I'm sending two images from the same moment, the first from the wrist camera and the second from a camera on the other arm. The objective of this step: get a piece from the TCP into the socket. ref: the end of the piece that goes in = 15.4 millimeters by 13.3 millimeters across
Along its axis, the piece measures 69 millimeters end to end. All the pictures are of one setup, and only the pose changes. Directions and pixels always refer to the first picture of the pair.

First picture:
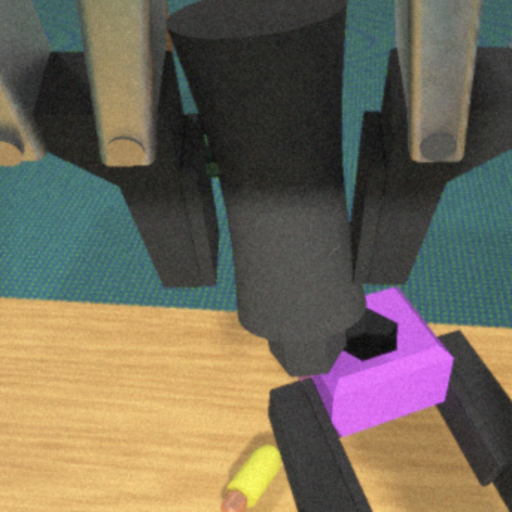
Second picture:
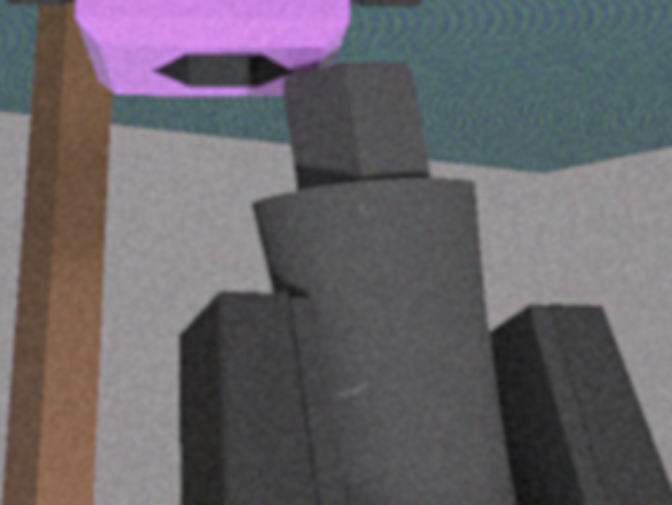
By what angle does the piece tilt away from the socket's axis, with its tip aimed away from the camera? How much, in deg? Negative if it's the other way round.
3

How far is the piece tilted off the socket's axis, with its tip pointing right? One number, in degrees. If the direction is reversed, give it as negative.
6

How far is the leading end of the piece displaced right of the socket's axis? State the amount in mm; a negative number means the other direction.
-11

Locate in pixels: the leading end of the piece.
(308, 350)

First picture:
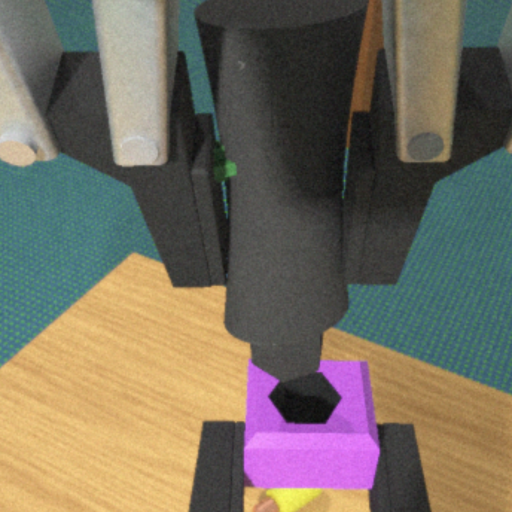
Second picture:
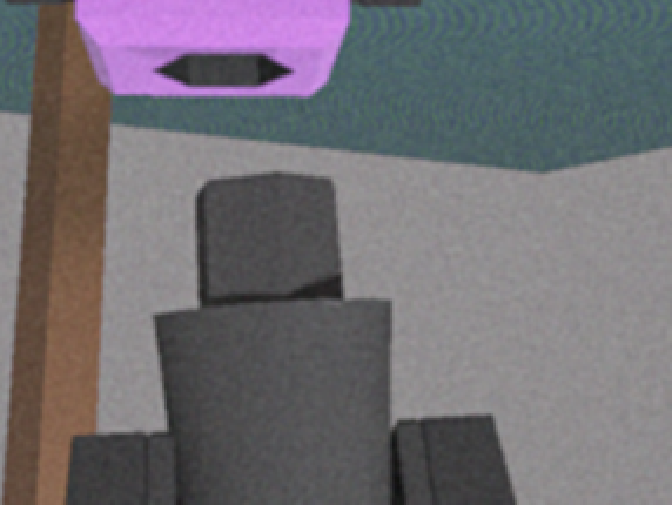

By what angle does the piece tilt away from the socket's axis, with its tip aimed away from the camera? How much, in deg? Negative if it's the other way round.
0

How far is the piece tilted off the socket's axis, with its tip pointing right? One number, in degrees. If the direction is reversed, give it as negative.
3

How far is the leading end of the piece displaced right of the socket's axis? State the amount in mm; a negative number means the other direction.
-4

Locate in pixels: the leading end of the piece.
(287, 354)

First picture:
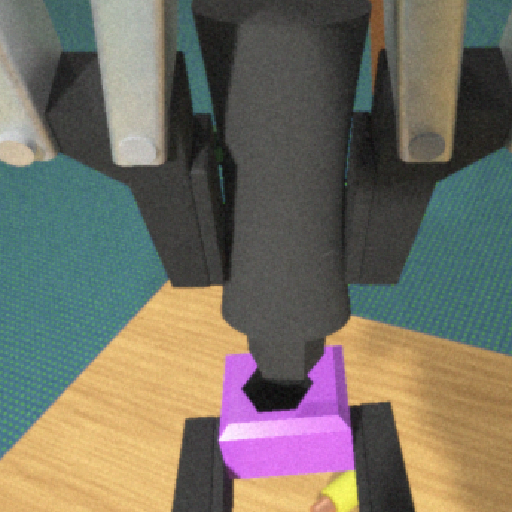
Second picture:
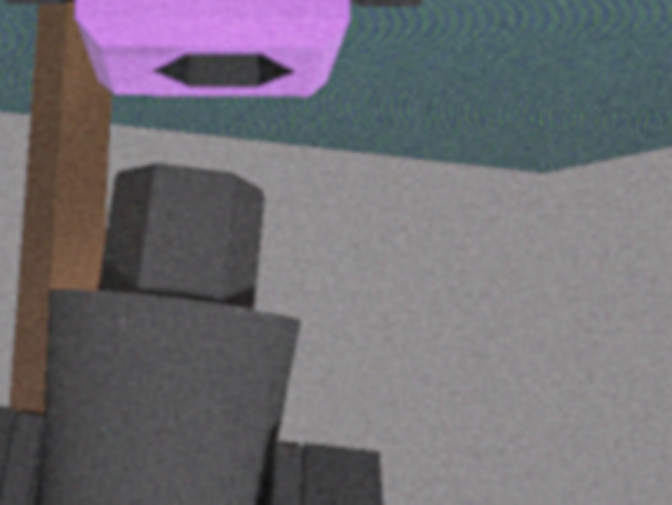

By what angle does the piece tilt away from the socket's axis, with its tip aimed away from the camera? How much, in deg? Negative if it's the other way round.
1

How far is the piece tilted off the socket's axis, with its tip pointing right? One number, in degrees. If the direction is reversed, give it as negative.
-6

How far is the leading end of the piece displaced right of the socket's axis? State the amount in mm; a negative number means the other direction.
3

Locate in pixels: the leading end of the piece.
(286, 354)

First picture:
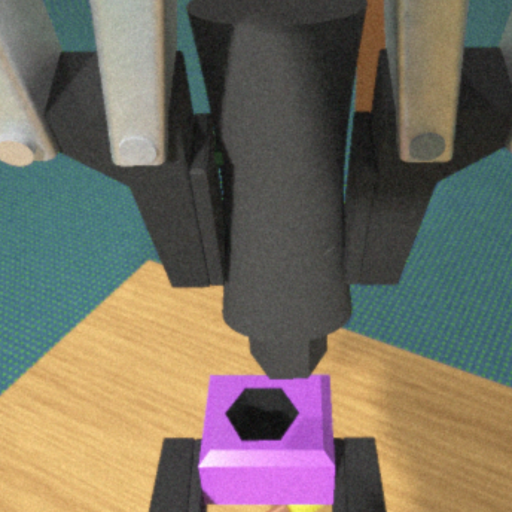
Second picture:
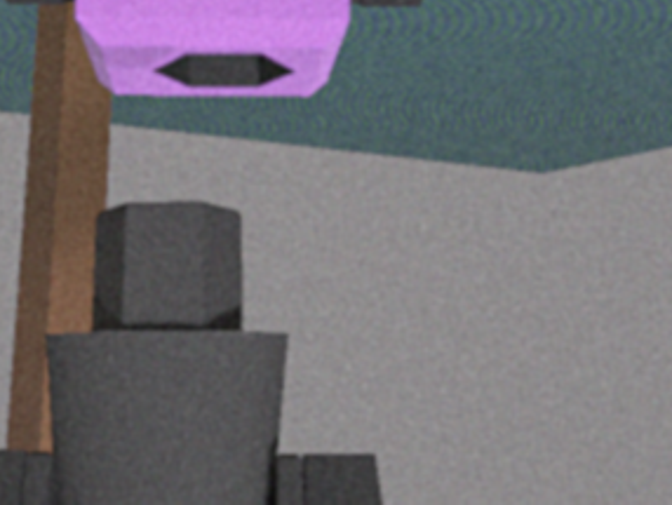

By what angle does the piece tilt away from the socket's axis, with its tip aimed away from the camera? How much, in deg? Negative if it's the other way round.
0

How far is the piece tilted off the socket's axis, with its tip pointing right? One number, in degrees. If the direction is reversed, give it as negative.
1

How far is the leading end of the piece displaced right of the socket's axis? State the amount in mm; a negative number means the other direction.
6

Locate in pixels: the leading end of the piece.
(288, 354)
